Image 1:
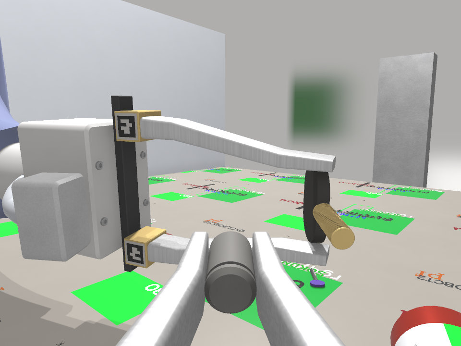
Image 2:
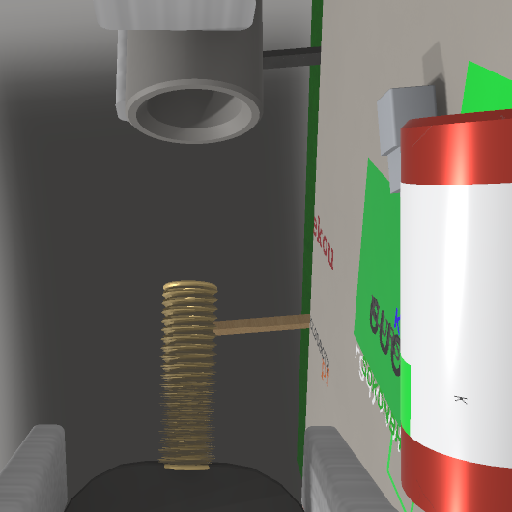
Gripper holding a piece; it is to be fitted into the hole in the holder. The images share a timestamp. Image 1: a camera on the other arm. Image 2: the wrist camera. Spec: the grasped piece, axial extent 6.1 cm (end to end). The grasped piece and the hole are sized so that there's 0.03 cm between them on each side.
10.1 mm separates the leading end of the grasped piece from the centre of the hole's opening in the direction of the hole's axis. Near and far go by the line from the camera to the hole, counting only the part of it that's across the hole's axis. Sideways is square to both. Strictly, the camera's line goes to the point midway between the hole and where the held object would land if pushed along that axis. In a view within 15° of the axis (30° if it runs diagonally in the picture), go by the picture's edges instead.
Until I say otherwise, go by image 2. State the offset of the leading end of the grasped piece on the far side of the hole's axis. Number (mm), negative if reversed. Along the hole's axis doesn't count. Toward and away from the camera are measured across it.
45.3
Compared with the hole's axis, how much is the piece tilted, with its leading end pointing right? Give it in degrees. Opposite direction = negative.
1
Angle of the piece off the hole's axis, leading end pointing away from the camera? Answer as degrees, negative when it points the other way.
0
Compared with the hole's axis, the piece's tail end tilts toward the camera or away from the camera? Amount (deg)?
0°
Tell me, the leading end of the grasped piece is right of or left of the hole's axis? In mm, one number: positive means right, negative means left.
-0.3
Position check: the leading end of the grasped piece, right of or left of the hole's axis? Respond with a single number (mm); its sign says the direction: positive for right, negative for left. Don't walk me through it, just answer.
-0.3
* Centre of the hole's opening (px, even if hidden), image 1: (230, 250)
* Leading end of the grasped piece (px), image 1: (343, 239)
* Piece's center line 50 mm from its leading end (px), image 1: (313, 199)
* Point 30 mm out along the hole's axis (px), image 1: (230, 220)
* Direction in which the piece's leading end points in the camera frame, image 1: [-0.01, 0.24, -0.97]
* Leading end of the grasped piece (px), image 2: (190, 285)
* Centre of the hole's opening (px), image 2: (193, 117)
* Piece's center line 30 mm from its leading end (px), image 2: (186, 458)
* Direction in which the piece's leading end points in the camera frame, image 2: [0.02, -0.99, 0.16]
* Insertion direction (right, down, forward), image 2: [0.01, -0.99, 0.16]
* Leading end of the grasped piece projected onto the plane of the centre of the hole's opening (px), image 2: (190, 230)
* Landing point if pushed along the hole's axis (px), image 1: (352, 250)
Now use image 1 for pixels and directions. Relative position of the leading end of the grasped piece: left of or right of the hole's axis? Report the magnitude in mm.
Right, 41.9 mm
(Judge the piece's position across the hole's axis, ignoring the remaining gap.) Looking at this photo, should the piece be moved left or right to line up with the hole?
It should be moved left.
